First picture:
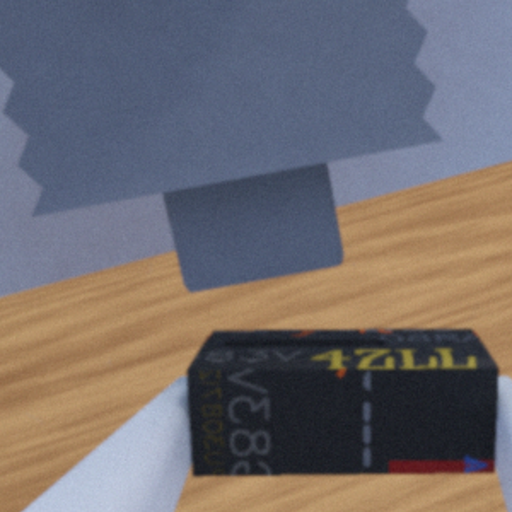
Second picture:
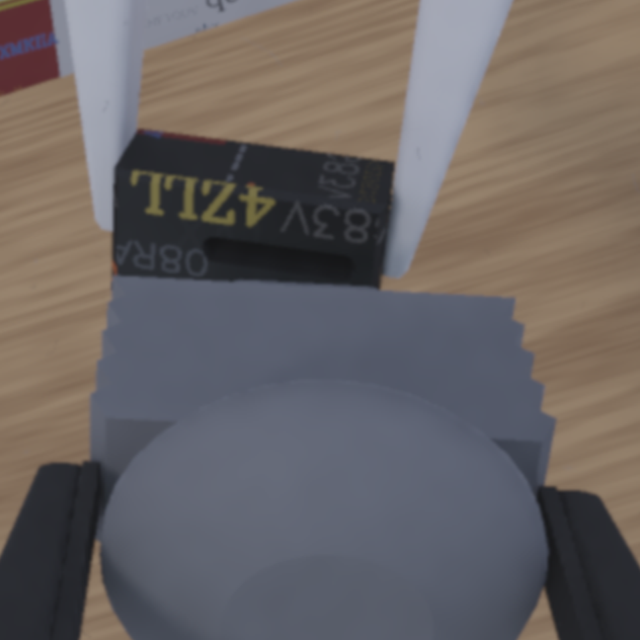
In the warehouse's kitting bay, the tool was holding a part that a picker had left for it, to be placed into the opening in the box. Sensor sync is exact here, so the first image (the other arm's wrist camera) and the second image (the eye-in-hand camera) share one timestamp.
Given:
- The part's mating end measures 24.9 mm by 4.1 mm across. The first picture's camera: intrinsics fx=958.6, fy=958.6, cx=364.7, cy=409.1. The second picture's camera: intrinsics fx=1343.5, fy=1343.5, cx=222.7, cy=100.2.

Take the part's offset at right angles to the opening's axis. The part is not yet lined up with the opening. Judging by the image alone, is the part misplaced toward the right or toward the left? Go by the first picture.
Toward the left

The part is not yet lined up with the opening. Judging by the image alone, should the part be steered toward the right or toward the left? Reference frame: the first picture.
Toward the right

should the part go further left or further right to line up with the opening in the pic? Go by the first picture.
further right

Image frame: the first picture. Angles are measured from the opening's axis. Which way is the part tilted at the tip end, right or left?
Right

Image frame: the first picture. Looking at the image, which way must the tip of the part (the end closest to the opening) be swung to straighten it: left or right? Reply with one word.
left
